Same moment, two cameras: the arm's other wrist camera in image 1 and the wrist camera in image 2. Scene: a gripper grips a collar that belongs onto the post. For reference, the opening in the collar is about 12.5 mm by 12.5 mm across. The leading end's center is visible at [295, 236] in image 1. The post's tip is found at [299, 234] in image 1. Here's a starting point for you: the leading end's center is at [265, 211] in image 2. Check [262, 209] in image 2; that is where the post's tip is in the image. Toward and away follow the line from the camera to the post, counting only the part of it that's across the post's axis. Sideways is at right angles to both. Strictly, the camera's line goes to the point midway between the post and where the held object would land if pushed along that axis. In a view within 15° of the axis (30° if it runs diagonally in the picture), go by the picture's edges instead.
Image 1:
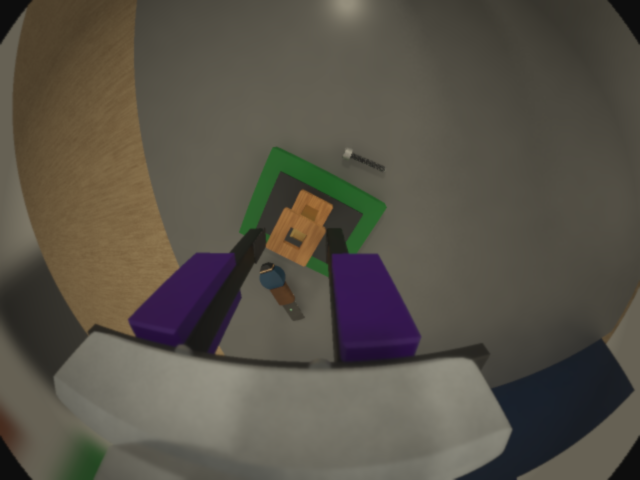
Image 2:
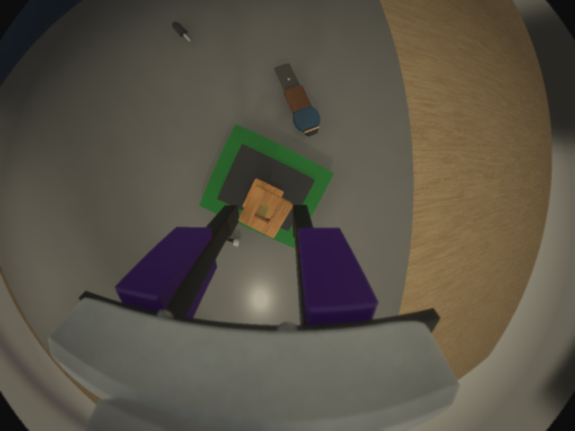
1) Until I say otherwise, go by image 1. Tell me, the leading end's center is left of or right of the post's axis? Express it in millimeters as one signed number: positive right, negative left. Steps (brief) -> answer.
Leading end at [295, 236], post at [299, 234]
Gap along the axis ≈ 3.9 mm
Pushed straight on, it lands at [296, 234]
Its miss has a component of 3.1 px left
Scale that way ≈ 1.41 px/mm
Offset = 3.1 / 1.41 = 2.2 mm
Final answer: -2.2
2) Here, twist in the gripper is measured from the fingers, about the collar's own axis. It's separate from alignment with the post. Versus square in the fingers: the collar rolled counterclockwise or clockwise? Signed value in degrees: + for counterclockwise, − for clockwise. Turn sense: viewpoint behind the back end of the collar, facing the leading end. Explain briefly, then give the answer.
Across its leading end, its midline runs from [275, 226] to [315, 246]
Square in the fingers, that would run from [273, 236] to [318, 236]
So it's rolled about 29° clockwise
Final answer: -29
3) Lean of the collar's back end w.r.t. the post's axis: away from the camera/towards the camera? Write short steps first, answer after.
If it were straight, the collar would be seen about 28° from end-on
It's seen about 21° from end-on
Its back end leans 28 - 21 = 7° towards the camera, so its leading end points away from the camera
Final answer: Towards
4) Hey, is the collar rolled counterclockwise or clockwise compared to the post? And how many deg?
Clockwise, 2°
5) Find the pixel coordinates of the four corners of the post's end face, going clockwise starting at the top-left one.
[297, 227], [307, 232], [302, 241], [292, 236]
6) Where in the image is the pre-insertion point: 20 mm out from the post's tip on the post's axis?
[294, 247]
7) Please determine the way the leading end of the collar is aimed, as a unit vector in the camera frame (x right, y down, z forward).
[0.00, -0.35, 0.94]
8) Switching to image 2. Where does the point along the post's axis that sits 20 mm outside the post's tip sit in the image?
[262, 216]
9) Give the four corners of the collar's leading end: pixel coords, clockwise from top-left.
[256, 183], [293, 203], [273, 235], [239, 218]
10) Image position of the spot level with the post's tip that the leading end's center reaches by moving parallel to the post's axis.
[265, 209]
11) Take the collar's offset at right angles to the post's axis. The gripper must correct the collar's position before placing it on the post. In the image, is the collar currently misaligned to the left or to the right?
To the right
